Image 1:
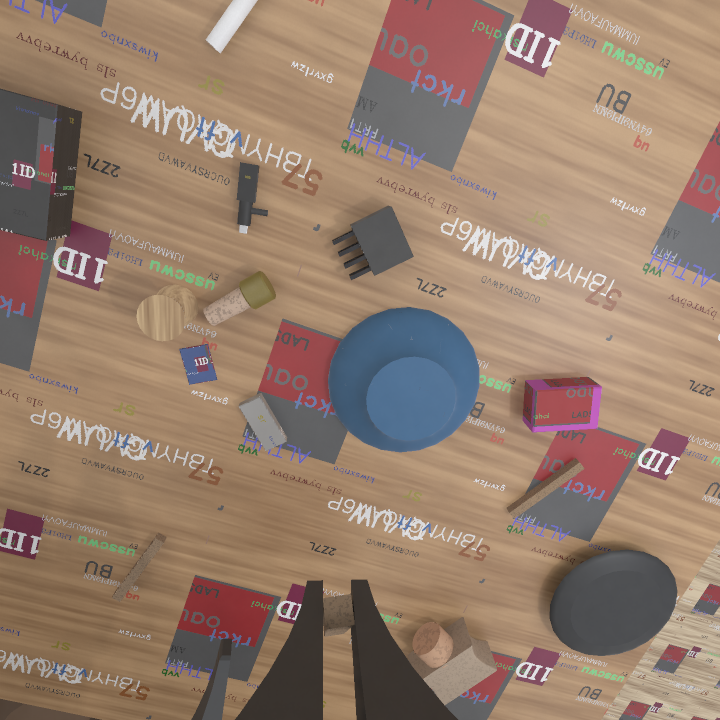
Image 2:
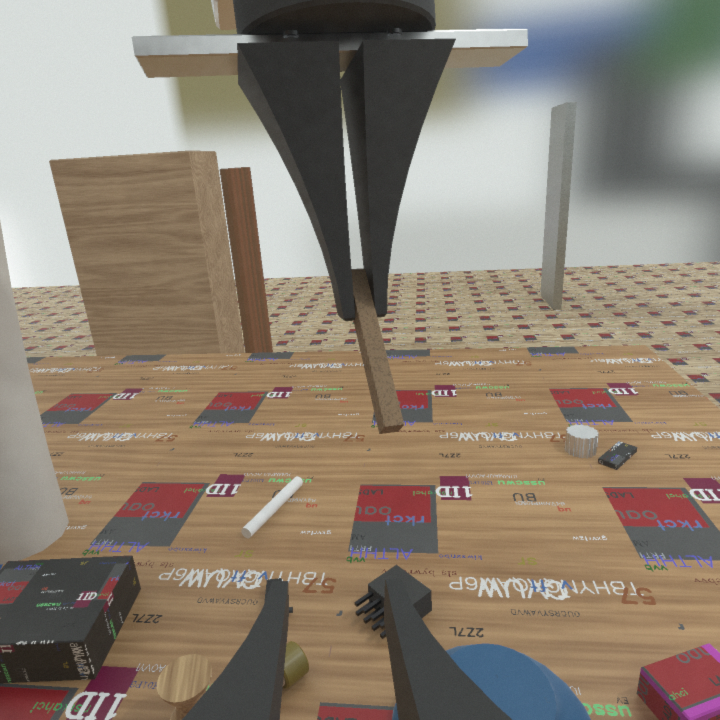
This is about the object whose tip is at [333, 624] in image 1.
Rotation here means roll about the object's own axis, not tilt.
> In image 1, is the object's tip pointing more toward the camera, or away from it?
away

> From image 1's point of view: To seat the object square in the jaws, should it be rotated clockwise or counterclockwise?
clockwise

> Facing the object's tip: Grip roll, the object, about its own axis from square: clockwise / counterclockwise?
clockwise
